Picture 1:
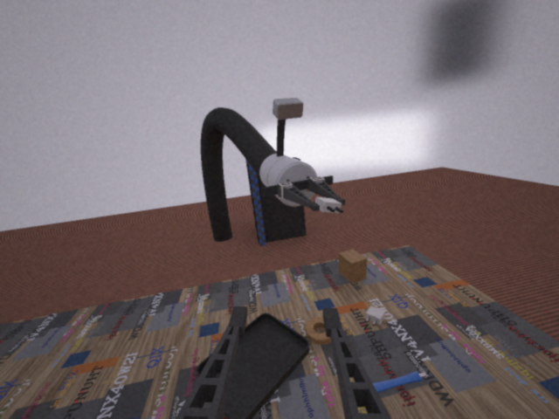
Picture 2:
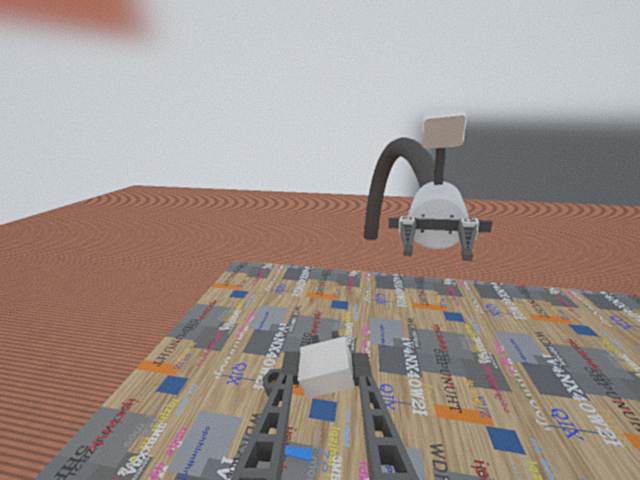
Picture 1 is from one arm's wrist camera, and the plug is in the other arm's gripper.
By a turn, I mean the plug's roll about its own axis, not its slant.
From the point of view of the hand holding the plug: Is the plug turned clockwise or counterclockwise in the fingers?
counterclockwise
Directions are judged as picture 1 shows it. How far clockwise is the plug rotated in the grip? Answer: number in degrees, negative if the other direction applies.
17.0
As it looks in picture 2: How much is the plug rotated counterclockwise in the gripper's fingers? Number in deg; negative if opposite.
17.0
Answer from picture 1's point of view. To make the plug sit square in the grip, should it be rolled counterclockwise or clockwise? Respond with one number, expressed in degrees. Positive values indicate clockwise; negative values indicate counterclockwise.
-17.0
